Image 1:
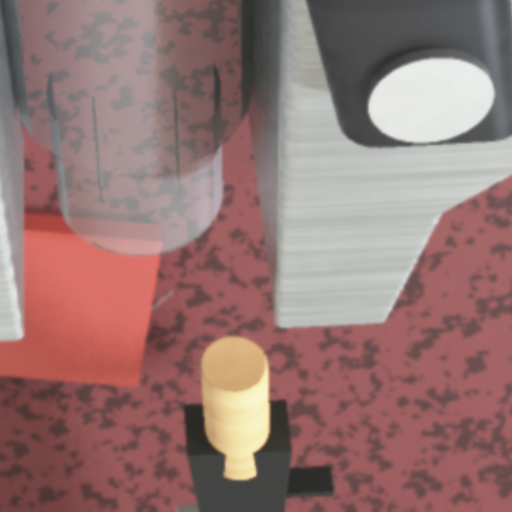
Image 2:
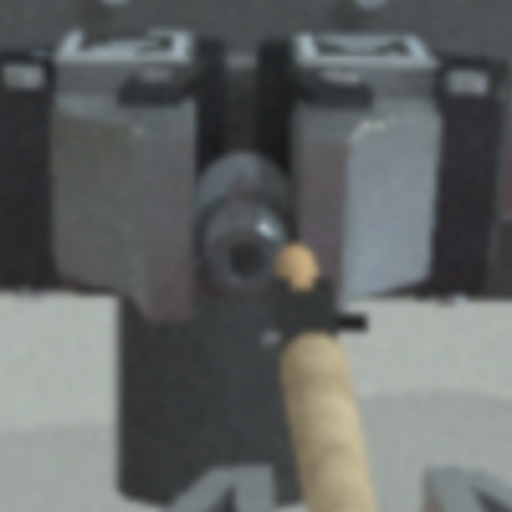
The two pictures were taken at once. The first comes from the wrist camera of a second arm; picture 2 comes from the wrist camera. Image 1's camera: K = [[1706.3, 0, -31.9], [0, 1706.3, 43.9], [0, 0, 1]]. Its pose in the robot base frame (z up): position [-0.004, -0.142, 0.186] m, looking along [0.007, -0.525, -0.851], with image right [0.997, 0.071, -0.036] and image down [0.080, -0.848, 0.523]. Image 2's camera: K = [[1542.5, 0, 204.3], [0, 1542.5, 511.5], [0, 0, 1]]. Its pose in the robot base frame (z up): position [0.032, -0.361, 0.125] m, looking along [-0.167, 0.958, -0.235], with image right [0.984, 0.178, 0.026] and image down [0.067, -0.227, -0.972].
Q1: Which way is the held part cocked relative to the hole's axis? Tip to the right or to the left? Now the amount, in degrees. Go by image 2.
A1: 1° left

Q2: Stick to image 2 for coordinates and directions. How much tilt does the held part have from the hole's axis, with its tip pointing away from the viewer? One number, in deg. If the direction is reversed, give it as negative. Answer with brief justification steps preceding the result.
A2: If it were straight, the held part would be seen about 18° from end-on
It's seen about 22° from end-on
Its tail end leans 22 - 18 = 4° away from the viewer, so its tip points toward the viewer
Answer: -4

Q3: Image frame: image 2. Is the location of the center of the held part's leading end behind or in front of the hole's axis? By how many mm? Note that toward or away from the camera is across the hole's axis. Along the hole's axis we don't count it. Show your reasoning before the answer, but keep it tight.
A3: Image 2: tip at (294, 263), hole at (245, 262)
Image 1: tip at (233, 364), hole at (140, 195)
Let g be the gap along the axis, d the offset away from image 2's camera, and s the offset to the right in image 2
s ≈ 5.0 mm
In image 2 it looks 0.4 mm out along the axis: 0.3 g + 0.95 d - 0.05 s = 0.4
In image 1 it looks 9.6 mm out along the axis: 0.64 g - 0.76 d + 0.1 s = 9.6
Solving: g = 10.9 mm, d = -2.8 mm
Answer: 2.8 mm in front

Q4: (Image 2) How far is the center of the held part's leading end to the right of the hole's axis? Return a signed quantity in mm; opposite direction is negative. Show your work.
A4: Tip at (294, 263), hole at (245, 262)
Gap along the axis ≈ 10.9 mm
Pushed straight in, it lands at (289, 231)
Its miss has a component of 46.9 px to the right
Scale that way ≈ 9.37 px/mm
Offset = 46.9 / 9.37 = 5.0 mm
Answer: 5.0

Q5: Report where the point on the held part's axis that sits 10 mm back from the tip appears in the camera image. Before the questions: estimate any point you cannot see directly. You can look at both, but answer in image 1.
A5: (238, 448)

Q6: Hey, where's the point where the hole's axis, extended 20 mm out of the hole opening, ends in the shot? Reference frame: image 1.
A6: (153, 406)

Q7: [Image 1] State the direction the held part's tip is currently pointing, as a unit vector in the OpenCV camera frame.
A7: [-0.14, -0.65, -0.75]

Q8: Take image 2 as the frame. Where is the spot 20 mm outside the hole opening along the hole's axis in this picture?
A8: (249, 326)

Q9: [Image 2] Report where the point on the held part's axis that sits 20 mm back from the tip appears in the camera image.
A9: (310, 348)

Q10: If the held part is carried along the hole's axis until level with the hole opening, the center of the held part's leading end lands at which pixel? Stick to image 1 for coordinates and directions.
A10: (233, 242)
